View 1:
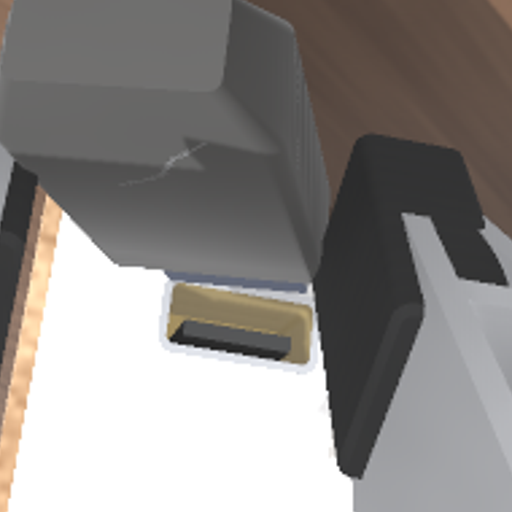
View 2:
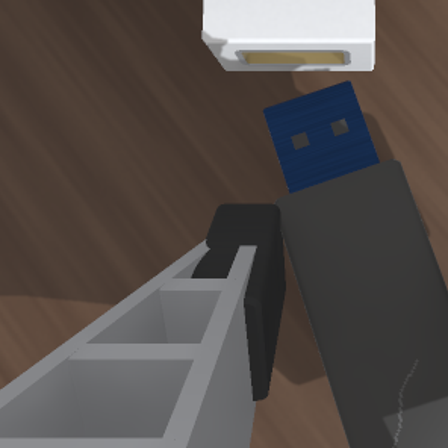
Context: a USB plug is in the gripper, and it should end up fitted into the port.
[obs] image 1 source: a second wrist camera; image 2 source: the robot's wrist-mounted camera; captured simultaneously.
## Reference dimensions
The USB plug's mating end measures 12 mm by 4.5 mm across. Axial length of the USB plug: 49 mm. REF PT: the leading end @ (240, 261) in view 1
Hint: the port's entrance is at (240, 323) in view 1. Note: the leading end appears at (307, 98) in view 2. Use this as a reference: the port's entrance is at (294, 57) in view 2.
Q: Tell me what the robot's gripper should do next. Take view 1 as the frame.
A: Tilt the USB plug's tail end 20° right, pivoting on its leading end. Move the USB plug 0.9 mm right and 4.3 mm down in the image. Then guide it straight in.
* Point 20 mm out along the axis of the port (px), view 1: (298, 266)
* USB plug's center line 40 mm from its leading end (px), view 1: (149, 95)
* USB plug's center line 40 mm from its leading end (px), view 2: (412, 403)
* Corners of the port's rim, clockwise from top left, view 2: (240, 51), (343, 51), (345, 63), (247, 63)
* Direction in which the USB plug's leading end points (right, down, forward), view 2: [-0.33, -0.91, 0.23]
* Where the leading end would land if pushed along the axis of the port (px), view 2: (308, 67)
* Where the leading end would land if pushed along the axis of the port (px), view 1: (229, 273)
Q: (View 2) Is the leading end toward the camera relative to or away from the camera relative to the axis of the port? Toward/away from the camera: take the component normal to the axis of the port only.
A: Away
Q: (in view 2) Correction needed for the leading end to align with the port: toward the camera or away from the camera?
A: Toward
